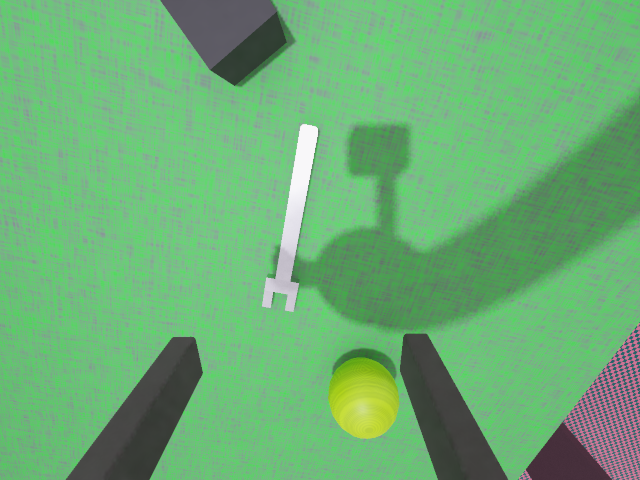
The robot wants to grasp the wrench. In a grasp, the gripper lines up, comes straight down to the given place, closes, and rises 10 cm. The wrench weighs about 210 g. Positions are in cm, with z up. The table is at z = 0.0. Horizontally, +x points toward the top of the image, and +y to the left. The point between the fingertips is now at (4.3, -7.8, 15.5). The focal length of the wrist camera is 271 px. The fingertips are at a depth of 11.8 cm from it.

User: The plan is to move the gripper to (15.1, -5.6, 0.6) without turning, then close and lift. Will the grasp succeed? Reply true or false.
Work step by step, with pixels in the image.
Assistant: Open fingertips: (228, 115) and (336, 113)
Their height above the table: 0.6 cm
Way in: clear.
The fingers overlap it by 0.2 cm from their tips.
They only catch its edge, so the first finger pushes it aside.
Answer: false
